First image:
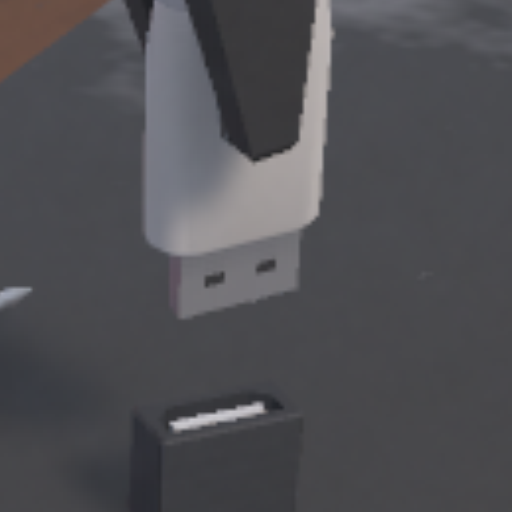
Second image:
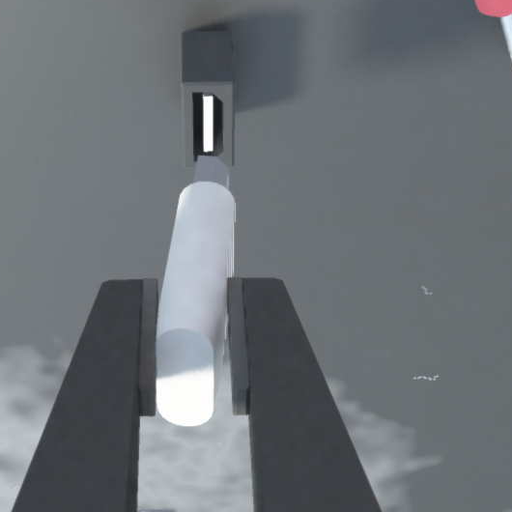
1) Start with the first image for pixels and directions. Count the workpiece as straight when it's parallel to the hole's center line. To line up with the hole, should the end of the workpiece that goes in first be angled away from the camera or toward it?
toward

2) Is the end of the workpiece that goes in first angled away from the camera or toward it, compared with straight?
away

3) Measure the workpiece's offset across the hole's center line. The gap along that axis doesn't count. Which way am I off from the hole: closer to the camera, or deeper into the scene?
Deeper into the scene.

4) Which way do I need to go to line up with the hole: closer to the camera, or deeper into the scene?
Closer to the camera.

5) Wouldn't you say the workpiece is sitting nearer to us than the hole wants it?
No
